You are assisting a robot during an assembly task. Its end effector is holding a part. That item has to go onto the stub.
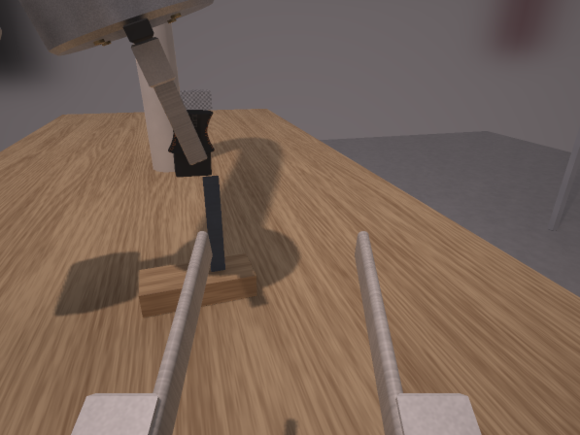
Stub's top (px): (210, 176)
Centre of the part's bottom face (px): (193, 173)
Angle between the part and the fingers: 21°
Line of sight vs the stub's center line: 73°
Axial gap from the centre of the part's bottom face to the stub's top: 0.05 cm
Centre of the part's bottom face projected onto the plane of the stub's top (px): (193, 174)
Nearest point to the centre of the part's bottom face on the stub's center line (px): (210, 175)

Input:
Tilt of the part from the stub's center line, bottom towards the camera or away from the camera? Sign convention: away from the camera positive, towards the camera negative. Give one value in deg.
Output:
0

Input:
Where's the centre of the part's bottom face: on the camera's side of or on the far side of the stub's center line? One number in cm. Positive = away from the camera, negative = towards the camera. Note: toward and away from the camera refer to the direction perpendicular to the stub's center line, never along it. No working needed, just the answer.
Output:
0.69

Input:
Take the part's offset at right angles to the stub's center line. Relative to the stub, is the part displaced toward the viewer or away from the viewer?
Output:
Away from the viewer

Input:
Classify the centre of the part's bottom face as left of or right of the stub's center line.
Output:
Left

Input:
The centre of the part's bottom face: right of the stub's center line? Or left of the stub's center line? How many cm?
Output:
Left, 1.00 cm

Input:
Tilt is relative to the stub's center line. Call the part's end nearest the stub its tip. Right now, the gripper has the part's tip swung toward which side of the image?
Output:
Left
